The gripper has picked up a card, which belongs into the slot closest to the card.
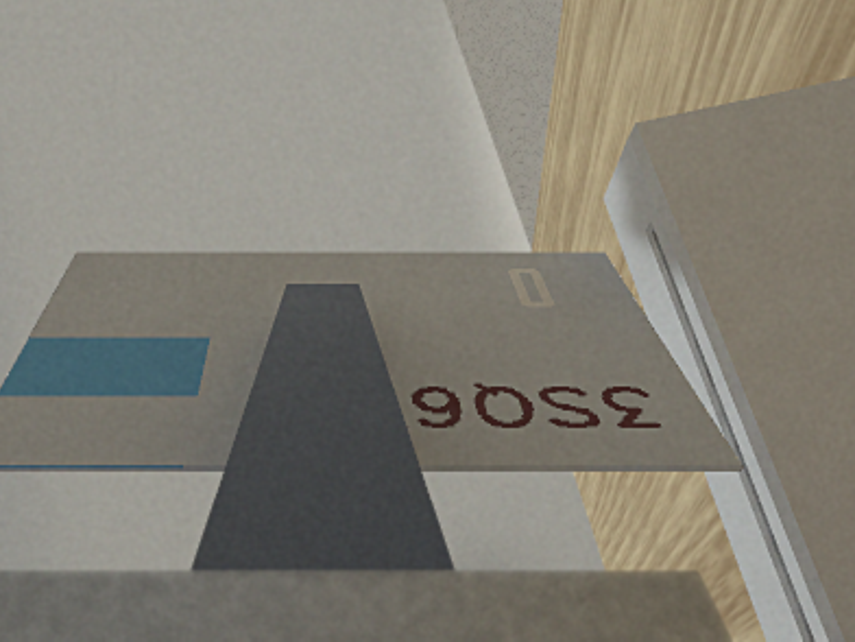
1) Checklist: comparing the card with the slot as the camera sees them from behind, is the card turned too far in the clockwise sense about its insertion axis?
No
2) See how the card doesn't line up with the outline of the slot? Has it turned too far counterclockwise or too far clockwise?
counterclockwise
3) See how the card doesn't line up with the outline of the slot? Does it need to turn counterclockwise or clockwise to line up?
clockwise
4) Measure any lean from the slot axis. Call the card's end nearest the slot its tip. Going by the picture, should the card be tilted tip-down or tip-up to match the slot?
tip-up
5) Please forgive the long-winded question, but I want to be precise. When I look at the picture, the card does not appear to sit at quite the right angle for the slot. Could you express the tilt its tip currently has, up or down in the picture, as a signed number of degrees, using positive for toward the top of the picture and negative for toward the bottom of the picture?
-12°
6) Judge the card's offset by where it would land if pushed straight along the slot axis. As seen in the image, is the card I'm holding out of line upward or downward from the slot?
upward
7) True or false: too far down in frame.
False
